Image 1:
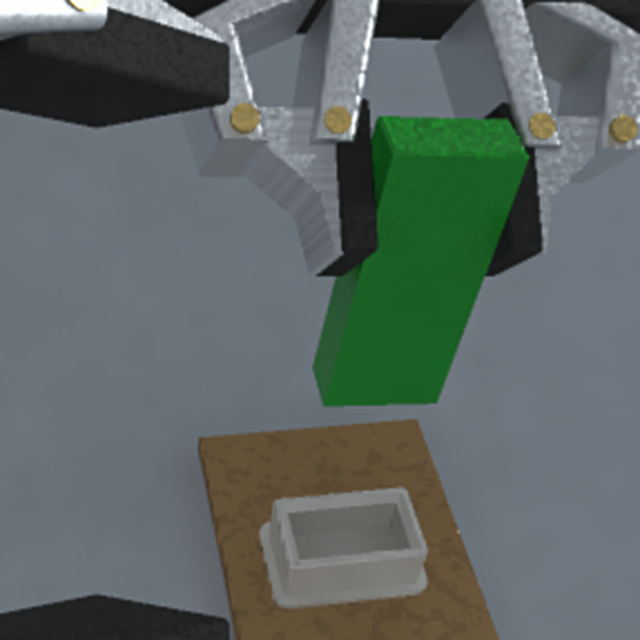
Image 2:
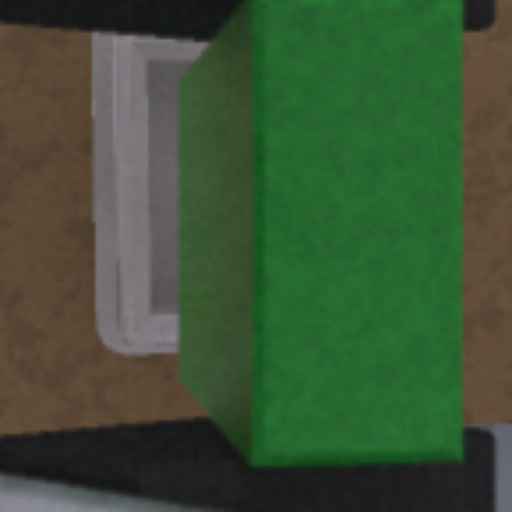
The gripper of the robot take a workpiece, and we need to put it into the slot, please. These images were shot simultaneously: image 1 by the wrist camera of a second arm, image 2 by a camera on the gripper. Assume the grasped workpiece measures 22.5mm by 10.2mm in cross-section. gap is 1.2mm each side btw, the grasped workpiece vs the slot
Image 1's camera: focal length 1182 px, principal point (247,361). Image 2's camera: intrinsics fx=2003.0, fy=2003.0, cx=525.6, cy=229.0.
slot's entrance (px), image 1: (349,525)
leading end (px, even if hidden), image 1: (373,387)
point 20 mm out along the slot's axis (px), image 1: (364,467)
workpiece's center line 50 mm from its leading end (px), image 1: (440,175)
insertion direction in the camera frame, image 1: [-0.08, 0.70, 0.71]
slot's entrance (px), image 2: (215,187)
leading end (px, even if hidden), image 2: (246,229)
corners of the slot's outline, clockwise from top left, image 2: (147,58), (278,59), (281,313), (151,317)
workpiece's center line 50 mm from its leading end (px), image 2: (336,229)
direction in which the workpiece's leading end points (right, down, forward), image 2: [-0.23, 0.00, 0.97]
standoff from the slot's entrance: 42.8 mm
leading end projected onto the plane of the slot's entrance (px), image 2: (203,202)
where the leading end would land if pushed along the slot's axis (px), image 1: (342,522)
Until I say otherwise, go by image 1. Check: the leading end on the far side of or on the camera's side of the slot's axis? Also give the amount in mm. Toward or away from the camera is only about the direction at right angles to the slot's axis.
far side, 0.5 mm
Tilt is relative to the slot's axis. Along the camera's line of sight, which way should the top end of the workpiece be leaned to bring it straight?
Toward the camera
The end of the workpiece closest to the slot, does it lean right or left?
It leans left.
